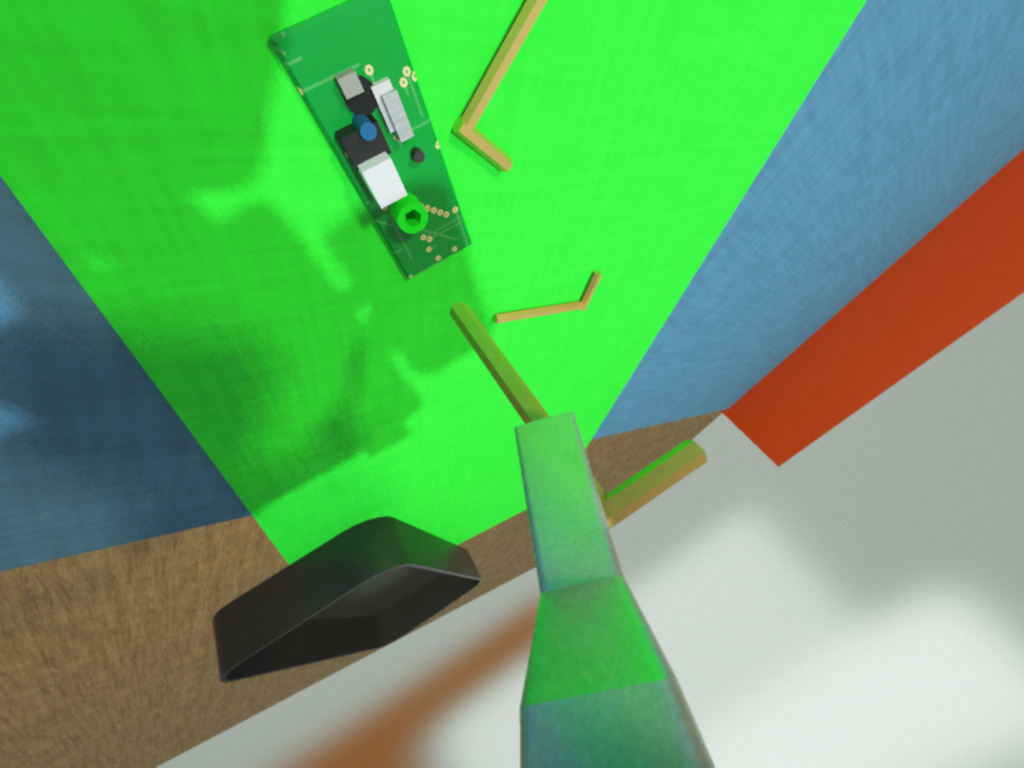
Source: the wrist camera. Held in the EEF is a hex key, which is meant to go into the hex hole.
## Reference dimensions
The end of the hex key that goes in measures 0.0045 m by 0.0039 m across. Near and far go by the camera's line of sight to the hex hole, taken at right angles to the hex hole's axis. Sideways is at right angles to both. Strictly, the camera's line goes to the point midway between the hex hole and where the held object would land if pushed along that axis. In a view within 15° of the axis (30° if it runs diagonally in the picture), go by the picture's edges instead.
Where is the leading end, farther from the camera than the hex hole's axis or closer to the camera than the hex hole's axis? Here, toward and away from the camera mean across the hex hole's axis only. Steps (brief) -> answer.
Leading end at (457, 308), hex hole at (413, 218)
Gap along the axis ≈ 39.9 mm
Pushed straight in, it lands at (394, 219)
Its miss has a component of 11.0 px closer to the camera
Scale that way ≈ 3.39 px/mm
Offset = 11.0 / 3.39 = 3.2 mm
So: closer

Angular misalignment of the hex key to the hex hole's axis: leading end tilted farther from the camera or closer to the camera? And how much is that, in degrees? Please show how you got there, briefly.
Leading end at (457, 308)
50 mm back along its center line: (594, 499)
If it were straight, that would be at (594, 499)
The difference has a component of 0.0 px farther from the camera
At about 1.13 px/mm, that's 0.0 / 1.13 = 0.0 mm
Its rear end leans asin(0.0 / 50) = 0° that way
So: 0°

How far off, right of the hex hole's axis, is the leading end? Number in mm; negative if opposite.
-4.3

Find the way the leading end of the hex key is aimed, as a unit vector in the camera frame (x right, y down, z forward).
[-0.51, -0.71, 0.49]

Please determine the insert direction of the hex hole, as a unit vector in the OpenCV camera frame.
[-0.51, -0.71, 0.49]
